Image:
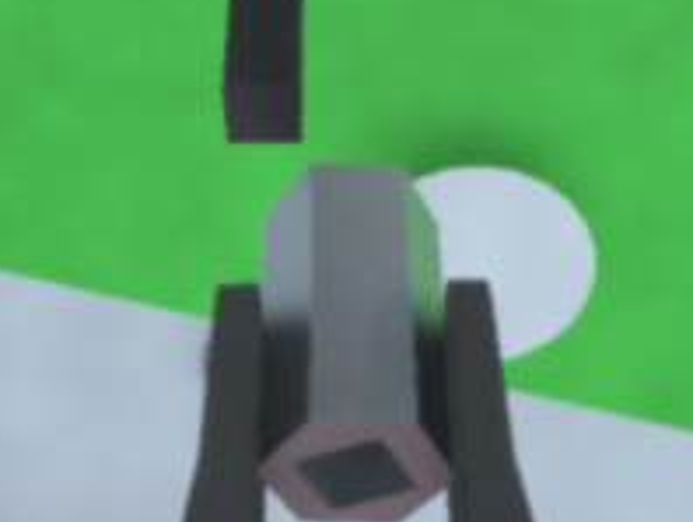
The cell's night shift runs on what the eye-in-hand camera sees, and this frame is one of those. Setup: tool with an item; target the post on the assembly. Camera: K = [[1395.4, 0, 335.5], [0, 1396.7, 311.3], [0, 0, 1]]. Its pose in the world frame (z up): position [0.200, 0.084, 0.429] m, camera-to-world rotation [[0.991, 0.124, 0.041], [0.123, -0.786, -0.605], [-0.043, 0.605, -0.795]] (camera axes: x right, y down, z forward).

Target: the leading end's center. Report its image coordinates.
(351, 217)

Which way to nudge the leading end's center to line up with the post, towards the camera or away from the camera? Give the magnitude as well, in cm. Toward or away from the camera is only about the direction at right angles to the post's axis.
0.55 cm towards

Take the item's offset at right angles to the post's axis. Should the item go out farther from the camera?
No

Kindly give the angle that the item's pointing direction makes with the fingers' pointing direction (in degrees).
2

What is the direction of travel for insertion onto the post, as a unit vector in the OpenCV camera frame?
[-0.01, -0.75, 0.66]

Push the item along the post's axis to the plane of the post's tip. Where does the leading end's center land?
(350, 165)

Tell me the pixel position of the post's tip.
(262, 114)

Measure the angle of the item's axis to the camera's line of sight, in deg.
45

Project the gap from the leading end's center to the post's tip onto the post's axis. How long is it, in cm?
0.62 cm

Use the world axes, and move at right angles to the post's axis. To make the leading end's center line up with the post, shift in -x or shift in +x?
-x

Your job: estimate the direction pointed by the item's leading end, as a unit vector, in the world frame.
[-0.07, 0.19, -0.98]

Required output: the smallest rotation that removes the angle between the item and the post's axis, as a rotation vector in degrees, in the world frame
[0, 0, 0]

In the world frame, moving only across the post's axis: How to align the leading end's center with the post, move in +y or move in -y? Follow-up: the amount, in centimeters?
0.46 cm +y

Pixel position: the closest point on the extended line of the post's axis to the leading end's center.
(260, 166)

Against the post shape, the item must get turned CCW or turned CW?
CW

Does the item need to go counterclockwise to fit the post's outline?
No

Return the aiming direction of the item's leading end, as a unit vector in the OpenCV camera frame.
[-0.01, -0.75, 0.66]
